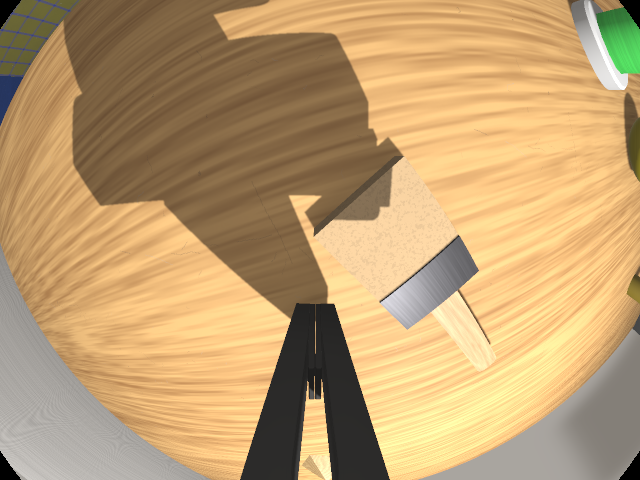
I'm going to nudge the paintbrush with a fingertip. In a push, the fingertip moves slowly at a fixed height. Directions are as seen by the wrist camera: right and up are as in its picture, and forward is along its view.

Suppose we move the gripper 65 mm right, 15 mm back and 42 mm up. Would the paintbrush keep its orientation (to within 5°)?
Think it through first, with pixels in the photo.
The push goes from [315, 321] to [451, 238].
In the photo, it goes mostly right.
The center of mass is at [436, 291].
The push's line passes above the center of mass.
Pushing right, above the center of mass, turns it clockwise.
Answer: No
